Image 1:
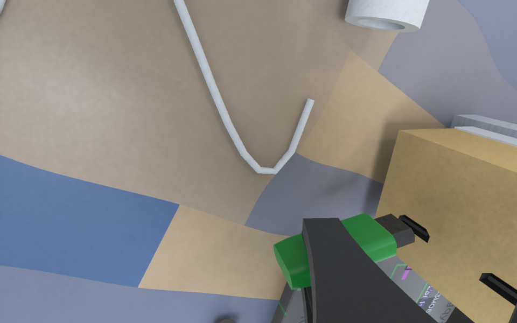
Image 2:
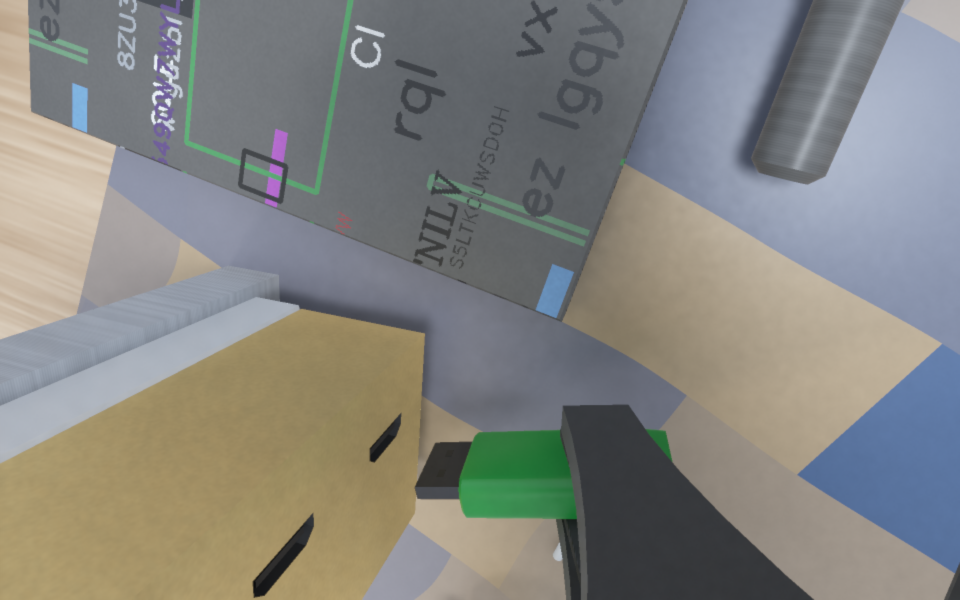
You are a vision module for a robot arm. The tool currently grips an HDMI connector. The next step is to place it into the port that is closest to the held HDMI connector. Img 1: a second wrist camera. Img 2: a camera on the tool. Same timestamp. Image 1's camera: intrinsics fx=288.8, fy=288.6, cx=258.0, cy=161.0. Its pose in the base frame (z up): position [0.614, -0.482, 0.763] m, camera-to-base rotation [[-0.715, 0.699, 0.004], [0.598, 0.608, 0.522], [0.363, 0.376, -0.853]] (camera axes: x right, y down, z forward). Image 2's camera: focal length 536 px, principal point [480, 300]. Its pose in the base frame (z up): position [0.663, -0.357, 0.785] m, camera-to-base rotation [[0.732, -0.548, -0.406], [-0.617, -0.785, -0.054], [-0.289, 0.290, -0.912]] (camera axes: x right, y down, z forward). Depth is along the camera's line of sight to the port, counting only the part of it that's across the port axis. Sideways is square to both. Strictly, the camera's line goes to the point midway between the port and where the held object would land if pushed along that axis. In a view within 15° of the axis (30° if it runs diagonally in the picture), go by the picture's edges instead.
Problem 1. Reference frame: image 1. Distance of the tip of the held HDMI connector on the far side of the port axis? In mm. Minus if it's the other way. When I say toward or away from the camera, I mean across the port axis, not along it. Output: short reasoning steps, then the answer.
Image 1: tip at [400, 225], port at [413, 226]
Image 2: tip at [426, 472], port at [386, 439]
Let g be the gap along the axis, d the offset away from image 1's camera, and s the offset downward in image 1
s ≈ -1.3 mm
In image 1 it looks 3.7 mm out along the axis: 0.68 g + 0.74 d + 0.01 s = 3.7
In image 2 it looks 4.2 mm across the axis (down is positive): -0.98 d - 0.19 s = 4.2
Solving: g = 9.8 mm, d = -4.0 mm
Answer: -4.0
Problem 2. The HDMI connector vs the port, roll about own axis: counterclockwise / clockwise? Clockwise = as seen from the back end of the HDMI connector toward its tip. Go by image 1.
counterclockwise
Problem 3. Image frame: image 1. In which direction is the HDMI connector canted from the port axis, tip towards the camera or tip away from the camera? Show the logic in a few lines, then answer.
If it were straight, the HDMI connector would be seen about 44° from end-on
It's seen about 58° from end-on
Its back end leans 58 - 44 = 14° away from the camera, so its tip points towards the camera
Answer: towards
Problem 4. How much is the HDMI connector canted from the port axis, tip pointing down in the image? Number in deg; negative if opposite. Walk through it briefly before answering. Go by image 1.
Tip at [400, 225]
30 mm back along its center line: [325, 251]
If it were straight, that would be at [331, 238]
The difference has a component of 11.3 px down in the image
At about 3.19 px/mm, that's 11.3 / 3.19 = 3.5 mm
Its back end leans asin(3.5 / 30) = 7° that way, so its tip points up in the image
Answer: -7
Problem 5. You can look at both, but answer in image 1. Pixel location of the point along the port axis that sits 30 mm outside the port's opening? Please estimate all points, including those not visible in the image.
[349, 239]
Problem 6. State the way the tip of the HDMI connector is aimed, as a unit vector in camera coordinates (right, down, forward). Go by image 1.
[0.95, -0.25, 0.19]
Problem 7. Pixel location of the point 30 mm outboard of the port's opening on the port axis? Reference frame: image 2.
[530, 476]
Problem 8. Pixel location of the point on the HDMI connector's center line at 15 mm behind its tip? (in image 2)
[501, 472]
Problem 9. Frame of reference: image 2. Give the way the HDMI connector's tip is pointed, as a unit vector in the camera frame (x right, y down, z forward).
[-0.97, 0.09, 0.24]
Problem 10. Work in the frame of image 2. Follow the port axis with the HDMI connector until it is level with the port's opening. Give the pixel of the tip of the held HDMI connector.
[380, 460]
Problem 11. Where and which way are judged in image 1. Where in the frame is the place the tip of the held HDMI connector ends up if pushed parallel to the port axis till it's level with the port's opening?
[420, 221]
